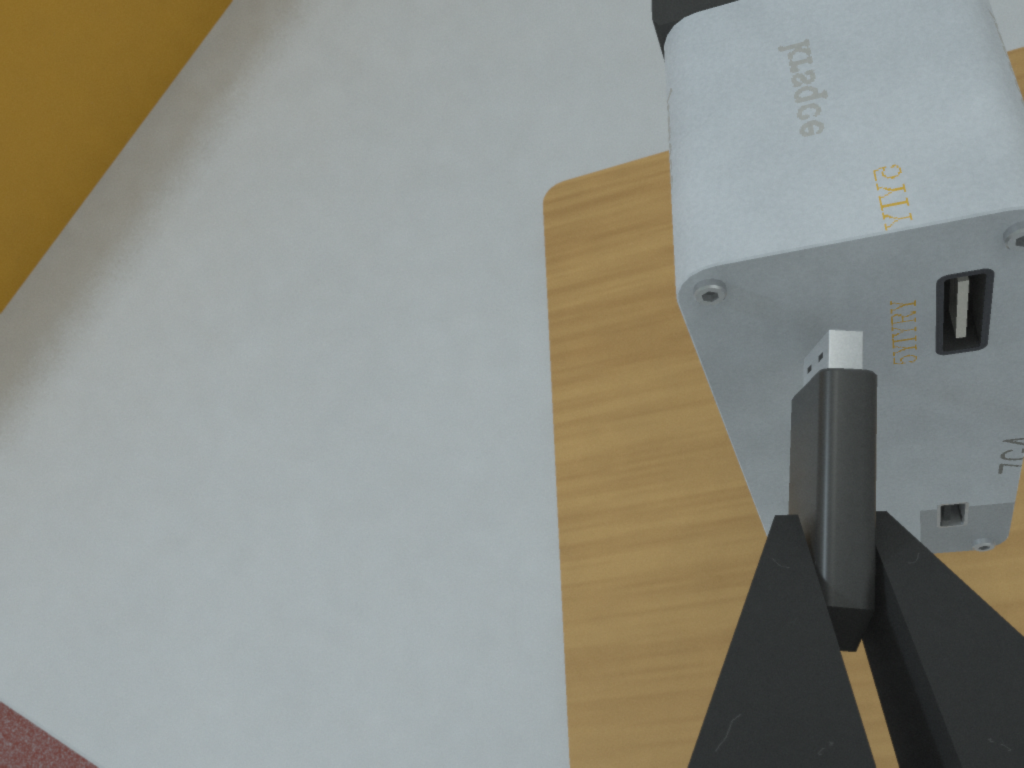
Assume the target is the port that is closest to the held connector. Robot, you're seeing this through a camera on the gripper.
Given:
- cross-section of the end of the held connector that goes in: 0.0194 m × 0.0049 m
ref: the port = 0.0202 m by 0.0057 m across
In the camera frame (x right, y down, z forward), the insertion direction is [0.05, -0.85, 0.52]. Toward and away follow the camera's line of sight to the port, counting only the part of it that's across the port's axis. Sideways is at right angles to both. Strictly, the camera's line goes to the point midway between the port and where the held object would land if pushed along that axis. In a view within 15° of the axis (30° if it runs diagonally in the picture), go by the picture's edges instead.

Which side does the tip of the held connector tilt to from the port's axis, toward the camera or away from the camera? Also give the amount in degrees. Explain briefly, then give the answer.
If it were straight, the held connector would be seen about 57° from end-on
It's seen about 76° from end-on
Its tail end leans 76 - 57 = 19° away from the camera, so its tip points toward the camera
=> Toward, 19 degrees
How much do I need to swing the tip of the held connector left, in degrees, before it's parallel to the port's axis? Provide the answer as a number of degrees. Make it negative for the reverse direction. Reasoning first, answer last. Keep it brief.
Tip at (831, 345)
30 mm back along its center line: (827, 539)
If it were straight, that would be at (859, 524)
The difference has a component of 39.7 px left
At about 7.29 px/mm, that's 39.7 / 7.29 = 5.4 mm
Its tail end leans asin(5.4 / 30) = 10° that way, so its tip points right
=> +10
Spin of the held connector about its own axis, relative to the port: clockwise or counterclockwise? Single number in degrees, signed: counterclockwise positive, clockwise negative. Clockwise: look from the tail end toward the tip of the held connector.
-16
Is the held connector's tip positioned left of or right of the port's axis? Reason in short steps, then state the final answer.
Tip at (831, 345), port at (963, 314)
Gap along the axis ≈ 5.1 mm
Pushed straight in, it lands at (827, 318)
Its miss has a component of 133.6 px left
Scale that way ≈ 6.92 px/mm
Offset = 133.6 / 6.92 = 19.3 mm
=> Left
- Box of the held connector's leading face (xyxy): [803, 328, 864, 359]
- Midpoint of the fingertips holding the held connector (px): (821, 545)
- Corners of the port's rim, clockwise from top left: (944, 279), (986, 272), (980, 346), (942, 351)
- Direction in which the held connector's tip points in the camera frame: [0.08, -0.98, 0.18]
